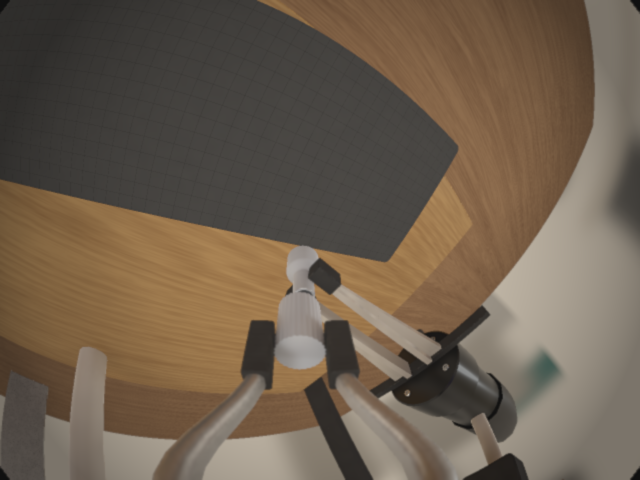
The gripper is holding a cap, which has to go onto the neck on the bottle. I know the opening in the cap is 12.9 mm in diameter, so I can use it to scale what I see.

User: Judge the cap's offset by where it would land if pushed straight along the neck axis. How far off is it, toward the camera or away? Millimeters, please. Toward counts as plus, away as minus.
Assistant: +2.5 mm
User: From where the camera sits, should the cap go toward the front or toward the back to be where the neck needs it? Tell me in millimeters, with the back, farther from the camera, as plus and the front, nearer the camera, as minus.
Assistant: +2.5 mm
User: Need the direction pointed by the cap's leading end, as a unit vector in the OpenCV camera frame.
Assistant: [-0.08, -0.35, 0.93]
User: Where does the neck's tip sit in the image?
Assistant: (303, 297)
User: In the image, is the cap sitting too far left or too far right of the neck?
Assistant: Left
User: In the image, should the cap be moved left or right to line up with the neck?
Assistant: Right
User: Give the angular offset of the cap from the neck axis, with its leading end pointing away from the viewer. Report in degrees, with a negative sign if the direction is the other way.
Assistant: +4
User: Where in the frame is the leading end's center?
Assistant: (299, 308)
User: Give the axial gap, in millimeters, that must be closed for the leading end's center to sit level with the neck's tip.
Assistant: 11.9 mm
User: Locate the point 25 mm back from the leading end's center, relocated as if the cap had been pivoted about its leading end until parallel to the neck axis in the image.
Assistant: (299, 351)
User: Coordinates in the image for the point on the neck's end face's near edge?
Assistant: (303, 288)
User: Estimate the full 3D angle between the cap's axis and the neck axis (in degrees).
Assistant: 4°
